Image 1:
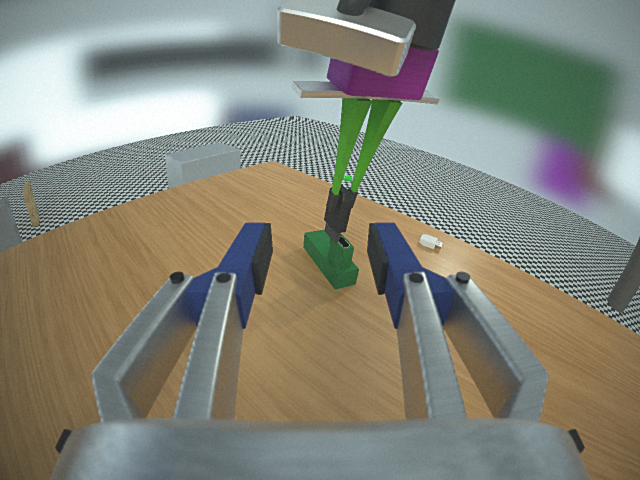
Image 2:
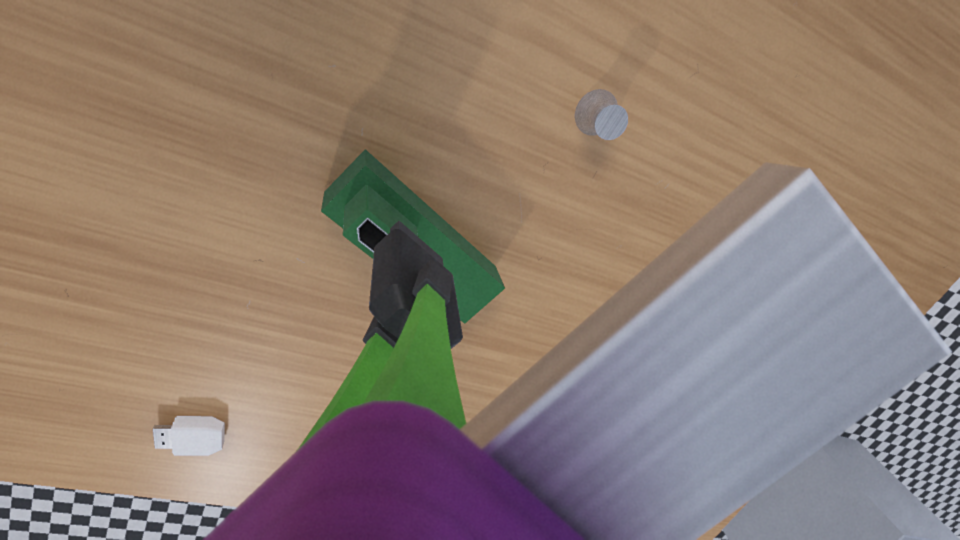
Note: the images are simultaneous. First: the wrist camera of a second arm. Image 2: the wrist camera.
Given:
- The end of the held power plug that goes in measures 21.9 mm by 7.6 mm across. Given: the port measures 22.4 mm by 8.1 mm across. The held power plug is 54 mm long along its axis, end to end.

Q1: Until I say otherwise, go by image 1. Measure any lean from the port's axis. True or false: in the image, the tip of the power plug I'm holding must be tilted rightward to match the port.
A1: True
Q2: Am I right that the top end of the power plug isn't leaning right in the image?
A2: No
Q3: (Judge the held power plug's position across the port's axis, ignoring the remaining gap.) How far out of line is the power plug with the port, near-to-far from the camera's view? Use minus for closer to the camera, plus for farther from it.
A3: +1.4 mm
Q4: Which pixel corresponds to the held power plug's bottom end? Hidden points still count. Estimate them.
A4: [332, 236]
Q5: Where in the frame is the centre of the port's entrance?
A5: [342, 241]
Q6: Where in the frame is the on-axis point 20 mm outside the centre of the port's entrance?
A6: [344, 224]
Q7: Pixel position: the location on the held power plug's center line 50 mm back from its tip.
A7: [341, 191]
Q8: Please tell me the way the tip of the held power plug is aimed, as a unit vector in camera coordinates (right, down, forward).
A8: [-0.16, 0.83, 0.53]
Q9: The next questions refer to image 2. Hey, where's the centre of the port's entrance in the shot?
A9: [383, 245]
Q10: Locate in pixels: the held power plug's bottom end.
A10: [413, 246]
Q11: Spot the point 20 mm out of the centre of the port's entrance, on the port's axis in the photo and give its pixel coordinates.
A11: [385, 272]
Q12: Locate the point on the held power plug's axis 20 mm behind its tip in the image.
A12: [415, 274]
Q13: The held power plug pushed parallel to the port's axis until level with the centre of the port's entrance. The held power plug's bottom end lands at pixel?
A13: [413, 242]
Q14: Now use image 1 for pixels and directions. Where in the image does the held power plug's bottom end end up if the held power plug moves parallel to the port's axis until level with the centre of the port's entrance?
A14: [331, 239]
